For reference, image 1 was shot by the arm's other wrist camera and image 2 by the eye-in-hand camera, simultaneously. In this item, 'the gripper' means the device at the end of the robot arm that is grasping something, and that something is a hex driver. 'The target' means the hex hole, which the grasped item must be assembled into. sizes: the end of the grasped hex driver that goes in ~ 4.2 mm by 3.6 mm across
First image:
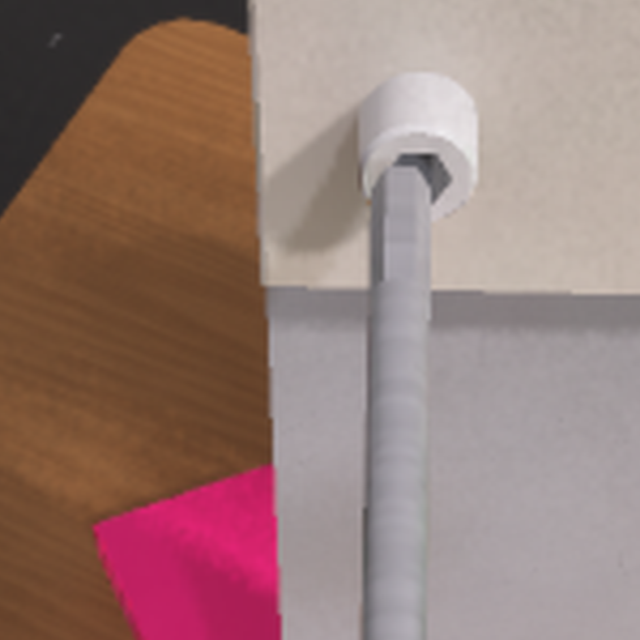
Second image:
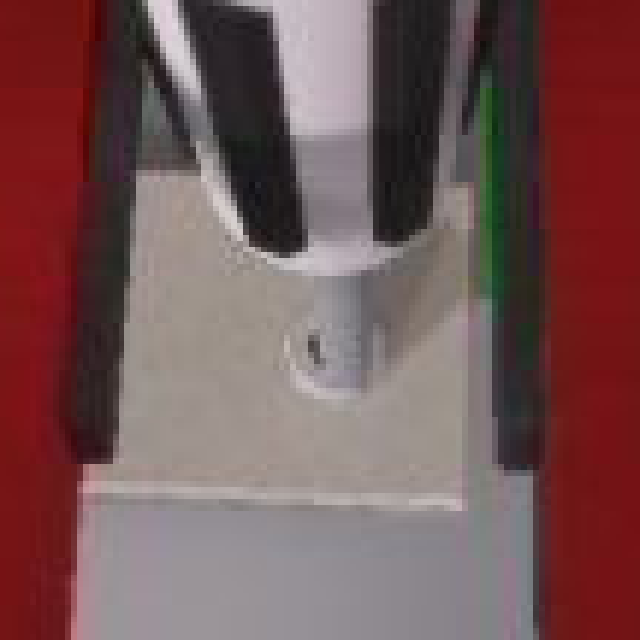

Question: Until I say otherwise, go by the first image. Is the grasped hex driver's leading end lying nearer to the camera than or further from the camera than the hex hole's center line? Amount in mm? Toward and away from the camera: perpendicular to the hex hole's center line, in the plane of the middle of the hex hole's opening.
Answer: 2.4 mm nearer
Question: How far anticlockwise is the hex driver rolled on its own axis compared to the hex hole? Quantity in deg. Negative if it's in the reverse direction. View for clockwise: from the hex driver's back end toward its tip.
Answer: 1.5
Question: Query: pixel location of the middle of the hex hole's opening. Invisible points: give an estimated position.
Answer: [417, 178]
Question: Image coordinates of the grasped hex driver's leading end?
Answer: [400, 186]
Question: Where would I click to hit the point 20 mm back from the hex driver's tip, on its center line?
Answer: [397, 423]
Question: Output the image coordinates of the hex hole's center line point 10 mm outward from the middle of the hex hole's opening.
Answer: [416, 291]
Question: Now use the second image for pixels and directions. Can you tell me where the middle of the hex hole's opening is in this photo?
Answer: [335, 345]
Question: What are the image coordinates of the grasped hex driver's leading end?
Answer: [348, 368]
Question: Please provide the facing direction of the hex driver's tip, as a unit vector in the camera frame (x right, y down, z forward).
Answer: [0.02, 0.28, 0.96]
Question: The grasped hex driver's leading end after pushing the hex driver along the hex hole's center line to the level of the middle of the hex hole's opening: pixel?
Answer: [348, 373]
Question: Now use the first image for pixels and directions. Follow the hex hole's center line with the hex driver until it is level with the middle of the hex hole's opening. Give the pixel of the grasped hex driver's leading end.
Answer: [401, 150]
